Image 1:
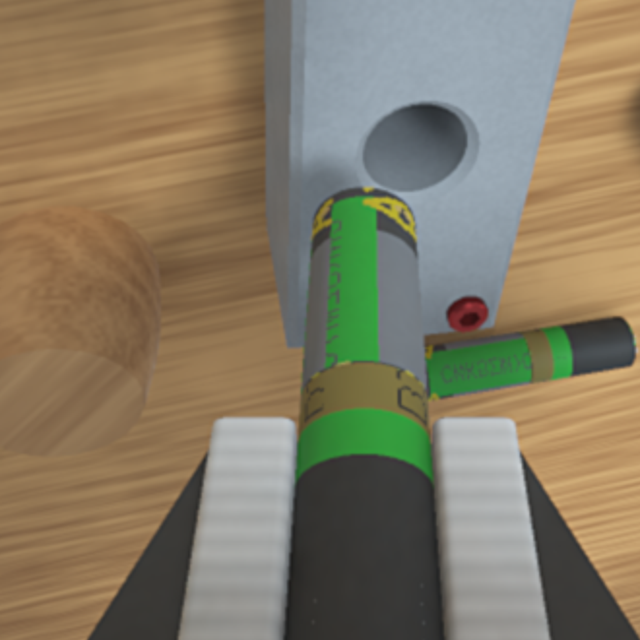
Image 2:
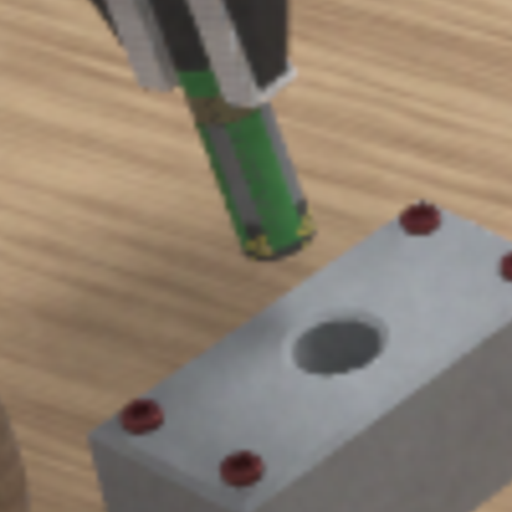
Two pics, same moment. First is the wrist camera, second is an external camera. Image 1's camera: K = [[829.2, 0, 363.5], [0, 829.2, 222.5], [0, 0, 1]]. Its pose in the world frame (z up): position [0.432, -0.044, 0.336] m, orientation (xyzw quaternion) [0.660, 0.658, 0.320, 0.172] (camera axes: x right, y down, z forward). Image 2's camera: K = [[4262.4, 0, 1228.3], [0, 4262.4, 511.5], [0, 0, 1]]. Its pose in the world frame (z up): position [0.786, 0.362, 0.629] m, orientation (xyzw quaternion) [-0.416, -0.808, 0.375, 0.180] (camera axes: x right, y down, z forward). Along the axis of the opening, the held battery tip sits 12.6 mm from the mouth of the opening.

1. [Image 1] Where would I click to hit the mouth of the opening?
[417, 155]
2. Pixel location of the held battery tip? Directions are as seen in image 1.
[364, 224]
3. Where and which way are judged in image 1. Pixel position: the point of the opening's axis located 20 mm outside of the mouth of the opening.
[467, 274]
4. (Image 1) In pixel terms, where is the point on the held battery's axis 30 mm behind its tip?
[364, 488]
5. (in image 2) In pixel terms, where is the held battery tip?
[280, 242]
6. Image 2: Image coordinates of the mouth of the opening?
[335, 341]
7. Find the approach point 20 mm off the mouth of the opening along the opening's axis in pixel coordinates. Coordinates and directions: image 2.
[312, 226]
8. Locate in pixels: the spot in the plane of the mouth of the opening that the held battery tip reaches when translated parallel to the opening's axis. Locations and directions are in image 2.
[295, 314]
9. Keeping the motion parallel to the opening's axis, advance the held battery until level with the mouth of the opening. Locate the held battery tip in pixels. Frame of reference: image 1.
[342, 152]
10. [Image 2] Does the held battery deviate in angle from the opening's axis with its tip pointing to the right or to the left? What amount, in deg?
Right, 7.5°
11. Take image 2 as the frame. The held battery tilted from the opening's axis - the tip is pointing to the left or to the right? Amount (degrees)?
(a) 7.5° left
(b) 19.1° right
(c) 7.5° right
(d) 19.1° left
c
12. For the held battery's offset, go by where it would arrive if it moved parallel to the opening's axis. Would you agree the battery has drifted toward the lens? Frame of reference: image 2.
No
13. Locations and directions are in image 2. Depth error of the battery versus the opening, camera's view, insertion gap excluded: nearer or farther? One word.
farther
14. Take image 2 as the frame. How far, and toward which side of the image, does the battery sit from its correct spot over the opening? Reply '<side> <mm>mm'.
left 4.6mm
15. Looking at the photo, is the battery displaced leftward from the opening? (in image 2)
Yes
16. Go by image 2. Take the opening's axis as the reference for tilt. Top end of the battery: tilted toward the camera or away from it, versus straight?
Away
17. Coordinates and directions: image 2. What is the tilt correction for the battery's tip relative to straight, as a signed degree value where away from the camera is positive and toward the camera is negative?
+8.5°
